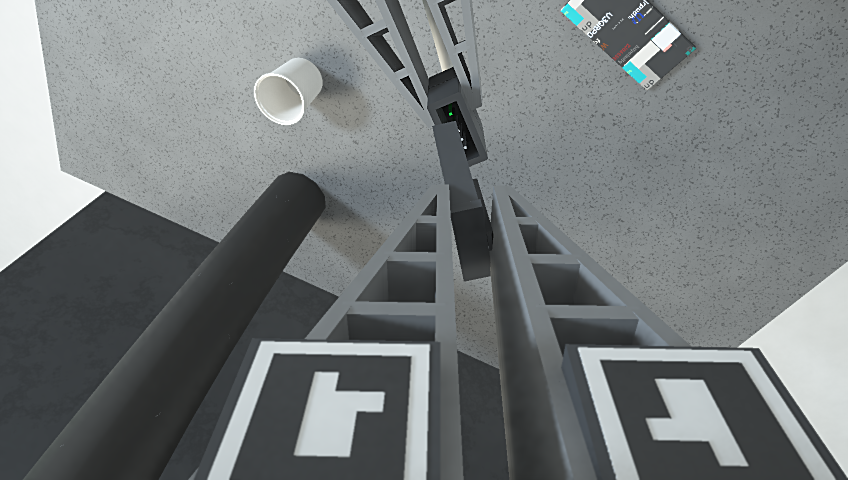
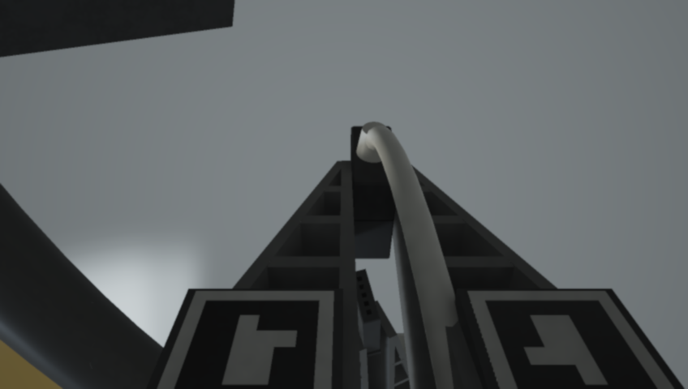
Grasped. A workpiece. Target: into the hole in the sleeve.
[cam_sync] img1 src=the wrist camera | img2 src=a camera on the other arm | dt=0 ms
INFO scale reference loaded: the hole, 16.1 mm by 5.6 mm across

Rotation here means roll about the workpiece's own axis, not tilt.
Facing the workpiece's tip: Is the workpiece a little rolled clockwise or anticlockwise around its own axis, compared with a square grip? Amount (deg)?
clockwise, 11°
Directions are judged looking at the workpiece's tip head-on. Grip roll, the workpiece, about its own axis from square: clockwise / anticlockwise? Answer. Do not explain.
clockwise
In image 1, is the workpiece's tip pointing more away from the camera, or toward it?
away
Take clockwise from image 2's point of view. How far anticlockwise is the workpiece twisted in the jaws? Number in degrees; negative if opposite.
-11
